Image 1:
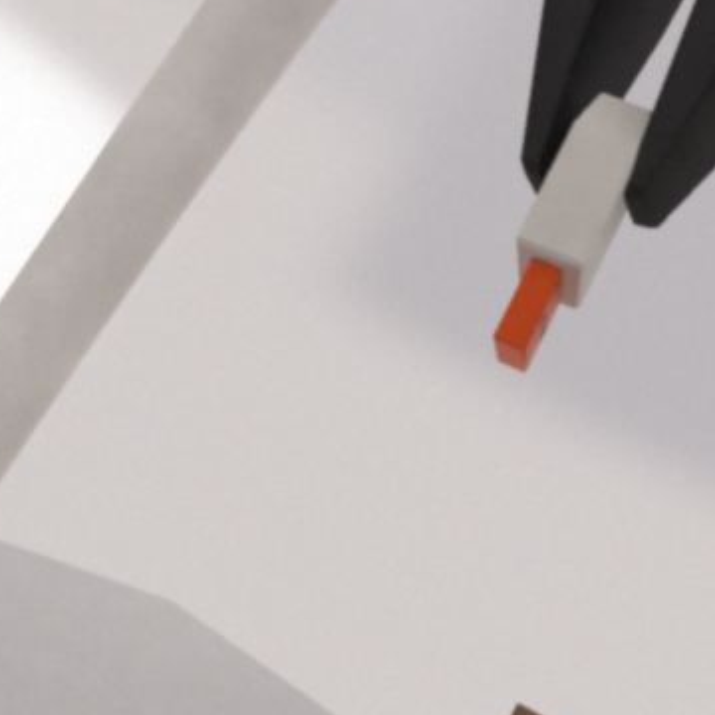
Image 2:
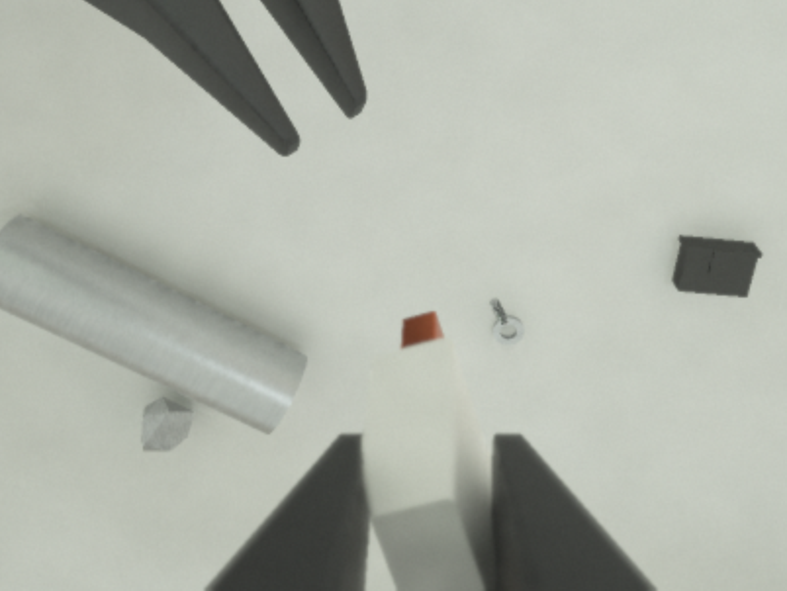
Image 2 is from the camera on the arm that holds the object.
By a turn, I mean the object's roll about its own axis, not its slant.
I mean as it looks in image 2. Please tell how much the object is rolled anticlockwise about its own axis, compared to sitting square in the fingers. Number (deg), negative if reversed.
+17
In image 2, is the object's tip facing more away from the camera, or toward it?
away
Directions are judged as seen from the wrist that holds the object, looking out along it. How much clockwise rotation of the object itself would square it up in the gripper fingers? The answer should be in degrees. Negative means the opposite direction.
+17
